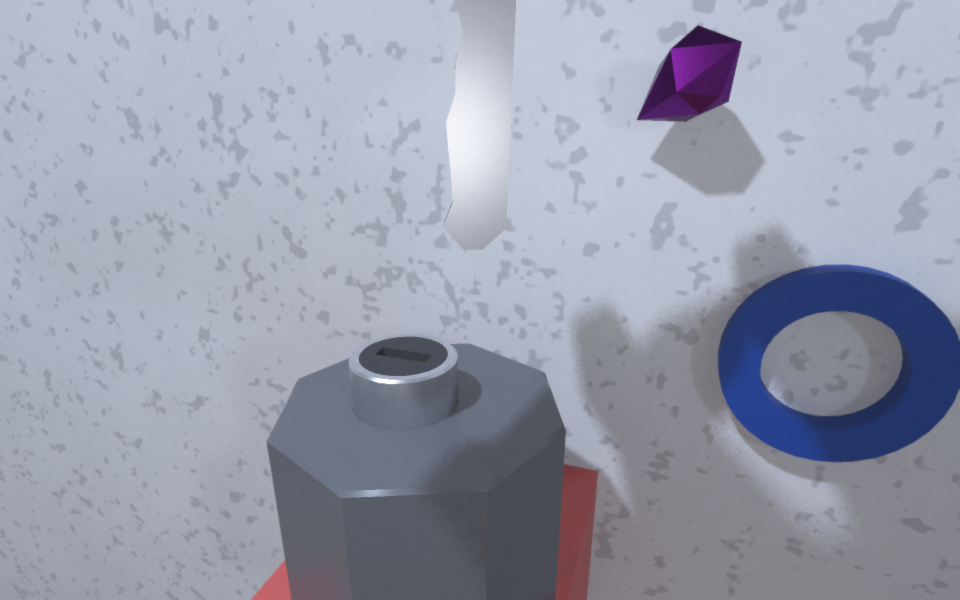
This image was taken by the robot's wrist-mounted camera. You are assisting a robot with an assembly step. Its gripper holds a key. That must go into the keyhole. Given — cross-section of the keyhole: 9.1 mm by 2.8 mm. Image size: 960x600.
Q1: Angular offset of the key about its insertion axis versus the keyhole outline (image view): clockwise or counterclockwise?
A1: counterclockwise
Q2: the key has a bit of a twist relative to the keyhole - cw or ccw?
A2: ccw
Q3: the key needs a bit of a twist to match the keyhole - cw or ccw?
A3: cw
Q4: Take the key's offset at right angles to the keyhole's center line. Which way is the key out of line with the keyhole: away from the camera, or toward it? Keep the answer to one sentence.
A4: It is out of line toward the camera.
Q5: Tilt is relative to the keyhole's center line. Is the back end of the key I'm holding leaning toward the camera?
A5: Yes.
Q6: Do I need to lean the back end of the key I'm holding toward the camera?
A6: No.
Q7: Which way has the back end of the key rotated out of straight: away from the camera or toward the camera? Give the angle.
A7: Toward the camera, 5.5°
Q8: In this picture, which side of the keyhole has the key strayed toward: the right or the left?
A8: It has strayed toward the right.
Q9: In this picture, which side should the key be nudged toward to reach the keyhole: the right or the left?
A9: It should be nudged toward the left.
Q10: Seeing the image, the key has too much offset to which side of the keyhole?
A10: The right
